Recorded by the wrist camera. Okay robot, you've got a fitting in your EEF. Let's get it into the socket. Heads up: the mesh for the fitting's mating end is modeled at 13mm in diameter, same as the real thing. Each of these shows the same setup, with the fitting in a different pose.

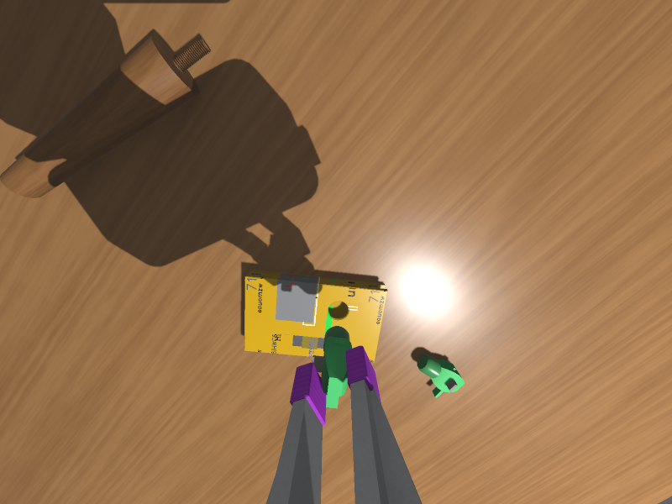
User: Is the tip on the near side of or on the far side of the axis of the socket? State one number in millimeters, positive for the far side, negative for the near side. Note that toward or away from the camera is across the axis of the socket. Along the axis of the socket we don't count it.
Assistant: -2.5
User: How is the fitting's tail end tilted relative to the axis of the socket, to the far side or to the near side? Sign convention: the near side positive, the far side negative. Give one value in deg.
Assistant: 3
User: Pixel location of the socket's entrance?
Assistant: (338, 310)
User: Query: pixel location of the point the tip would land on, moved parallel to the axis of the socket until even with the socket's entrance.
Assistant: (336, 307)

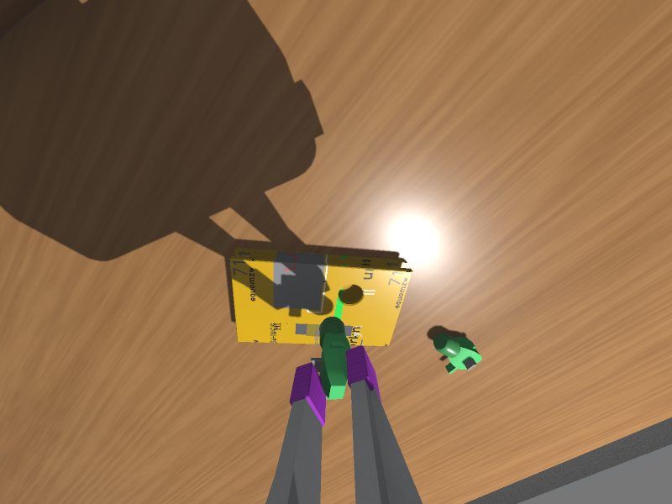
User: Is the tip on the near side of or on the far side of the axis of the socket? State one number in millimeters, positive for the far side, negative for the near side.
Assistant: 10.4
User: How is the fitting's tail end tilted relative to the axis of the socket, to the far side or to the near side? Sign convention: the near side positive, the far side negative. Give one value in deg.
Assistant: 0
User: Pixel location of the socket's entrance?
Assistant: (350, 295)
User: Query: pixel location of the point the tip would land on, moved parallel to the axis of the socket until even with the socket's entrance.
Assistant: (331, 312)

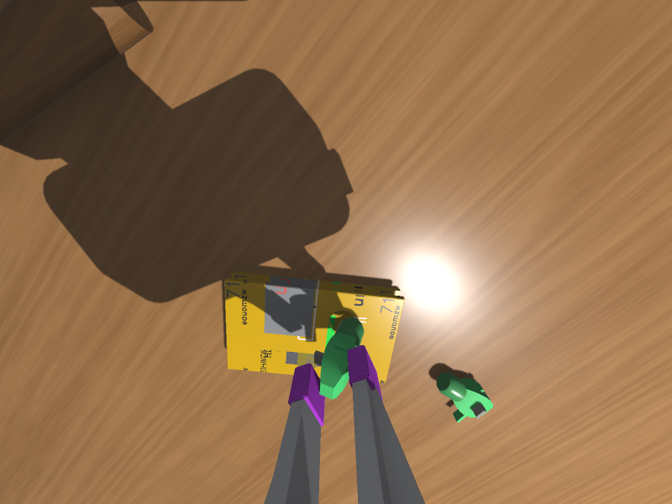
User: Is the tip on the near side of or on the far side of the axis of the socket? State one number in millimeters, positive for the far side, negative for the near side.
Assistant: 0.6
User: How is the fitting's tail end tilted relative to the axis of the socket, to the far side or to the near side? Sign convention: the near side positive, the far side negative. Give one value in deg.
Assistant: -10
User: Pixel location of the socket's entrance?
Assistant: (341, 322)
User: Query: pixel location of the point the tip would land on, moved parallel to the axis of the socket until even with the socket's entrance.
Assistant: (352, 322)

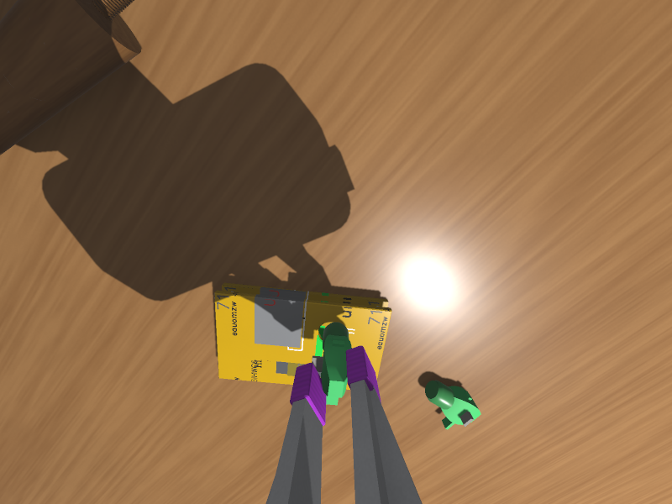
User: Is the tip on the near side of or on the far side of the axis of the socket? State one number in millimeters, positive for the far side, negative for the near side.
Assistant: -2.0
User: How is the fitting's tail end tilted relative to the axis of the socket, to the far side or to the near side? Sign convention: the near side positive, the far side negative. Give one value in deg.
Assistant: 0
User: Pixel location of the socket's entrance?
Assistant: (330, 333)
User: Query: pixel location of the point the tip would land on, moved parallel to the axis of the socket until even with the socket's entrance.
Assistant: (335, 330)

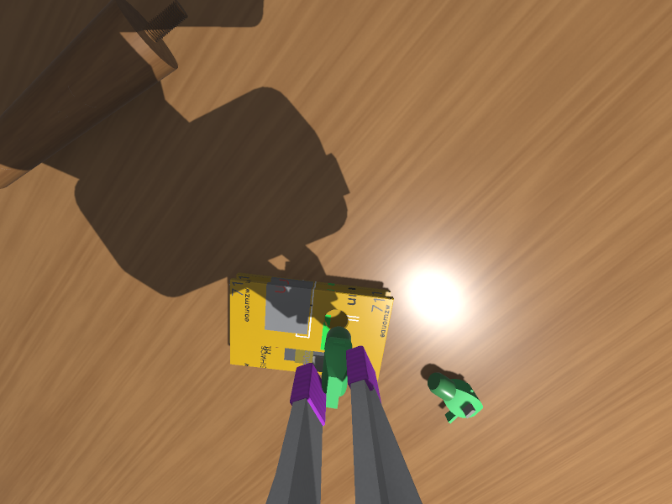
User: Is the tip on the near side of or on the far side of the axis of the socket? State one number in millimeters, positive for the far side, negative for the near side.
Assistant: 3.2
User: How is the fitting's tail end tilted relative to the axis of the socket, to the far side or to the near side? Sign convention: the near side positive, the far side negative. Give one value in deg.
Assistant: 3
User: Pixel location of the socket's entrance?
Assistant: (336, 320)
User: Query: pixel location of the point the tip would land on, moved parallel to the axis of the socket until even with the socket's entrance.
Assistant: (339, 325)

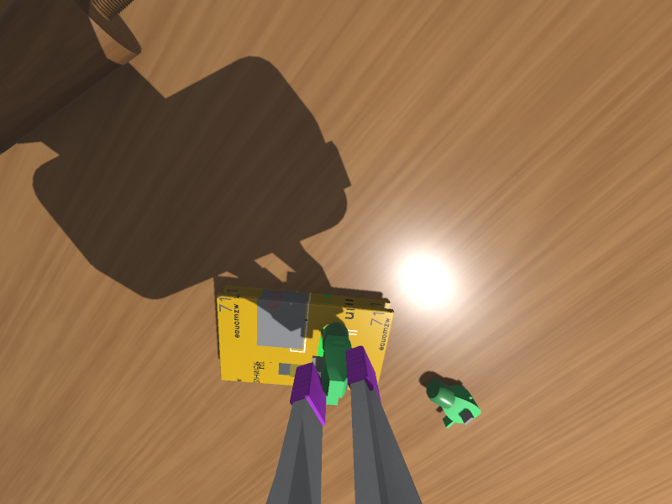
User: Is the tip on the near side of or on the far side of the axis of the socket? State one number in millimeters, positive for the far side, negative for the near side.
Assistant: -2.9
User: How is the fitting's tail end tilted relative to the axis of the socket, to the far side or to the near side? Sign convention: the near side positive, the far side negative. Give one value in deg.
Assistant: 1
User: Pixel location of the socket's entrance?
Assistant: (333, 334)
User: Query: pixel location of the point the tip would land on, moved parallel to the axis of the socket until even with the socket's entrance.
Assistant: (335, 330)
